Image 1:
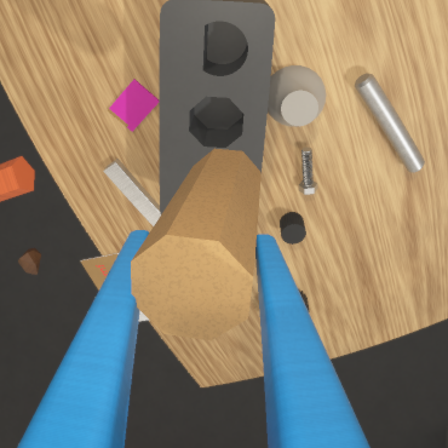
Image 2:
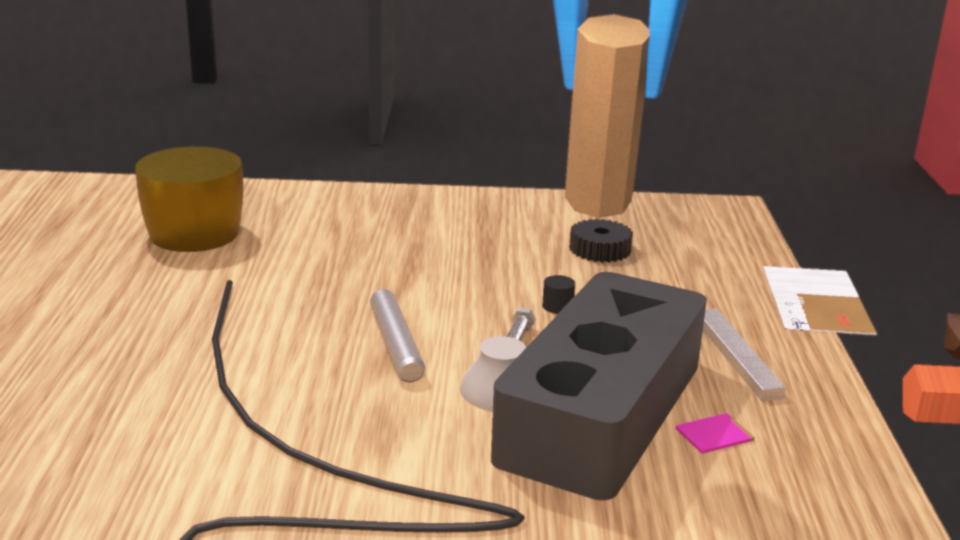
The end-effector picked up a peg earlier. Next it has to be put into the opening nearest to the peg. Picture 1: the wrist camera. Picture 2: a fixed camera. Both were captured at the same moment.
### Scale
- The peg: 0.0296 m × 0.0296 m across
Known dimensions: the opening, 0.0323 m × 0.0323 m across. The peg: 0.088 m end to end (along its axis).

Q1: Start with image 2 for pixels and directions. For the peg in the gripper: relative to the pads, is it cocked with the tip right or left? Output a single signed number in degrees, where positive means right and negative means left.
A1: -8
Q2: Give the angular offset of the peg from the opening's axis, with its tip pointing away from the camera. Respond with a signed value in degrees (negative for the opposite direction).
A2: 12
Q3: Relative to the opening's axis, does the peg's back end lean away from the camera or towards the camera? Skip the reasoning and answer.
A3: towards
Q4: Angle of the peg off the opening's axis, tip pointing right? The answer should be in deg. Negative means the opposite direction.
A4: -1
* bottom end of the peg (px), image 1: [226, 182]
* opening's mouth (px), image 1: [216, 122]
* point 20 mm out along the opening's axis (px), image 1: [214, 135]
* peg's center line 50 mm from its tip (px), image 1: [210, 229]
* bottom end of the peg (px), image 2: [598, 199]
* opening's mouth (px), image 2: [603, 337]
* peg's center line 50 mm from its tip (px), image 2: [607, 107]
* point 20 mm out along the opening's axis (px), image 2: [606, 302]
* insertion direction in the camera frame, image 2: [-0.03, 0.90, 0.44]
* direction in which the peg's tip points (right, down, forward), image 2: [-0.02, 0.79, 0.61]
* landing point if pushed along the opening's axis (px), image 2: [586, 335]
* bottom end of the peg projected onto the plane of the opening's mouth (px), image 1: [229, 121]
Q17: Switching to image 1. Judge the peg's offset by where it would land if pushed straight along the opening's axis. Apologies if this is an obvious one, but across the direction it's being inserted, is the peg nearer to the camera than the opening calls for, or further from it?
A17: nearer
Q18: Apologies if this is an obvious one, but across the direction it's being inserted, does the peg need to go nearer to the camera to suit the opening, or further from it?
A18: further
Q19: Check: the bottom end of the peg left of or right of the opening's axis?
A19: right
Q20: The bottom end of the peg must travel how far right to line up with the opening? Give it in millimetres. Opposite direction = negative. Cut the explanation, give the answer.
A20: -8
